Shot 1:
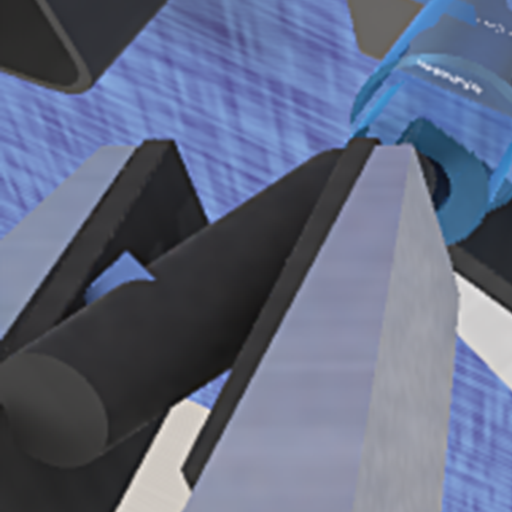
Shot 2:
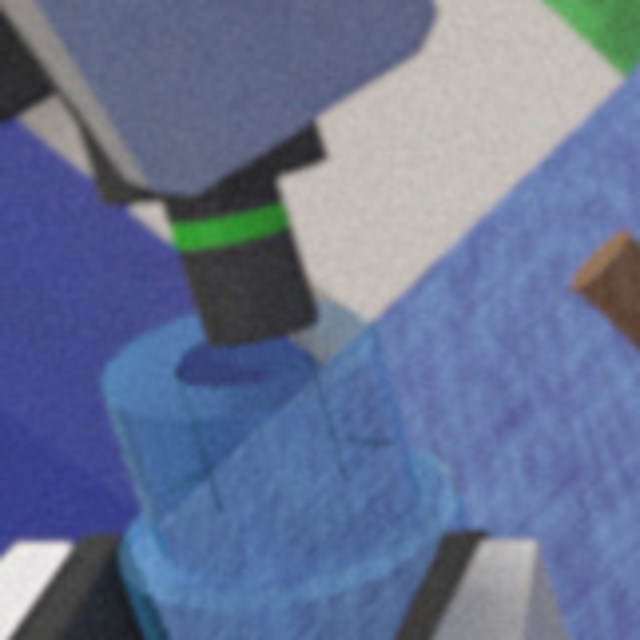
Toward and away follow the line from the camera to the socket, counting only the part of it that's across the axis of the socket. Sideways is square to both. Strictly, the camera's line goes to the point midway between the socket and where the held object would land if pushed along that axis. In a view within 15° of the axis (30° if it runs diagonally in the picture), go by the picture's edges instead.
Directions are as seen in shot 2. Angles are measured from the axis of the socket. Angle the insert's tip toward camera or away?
away
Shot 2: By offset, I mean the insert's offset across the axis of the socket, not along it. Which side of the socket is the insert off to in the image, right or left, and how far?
Right, 1 mm
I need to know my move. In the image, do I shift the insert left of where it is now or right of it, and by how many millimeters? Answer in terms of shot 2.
Left of it, 1 mm
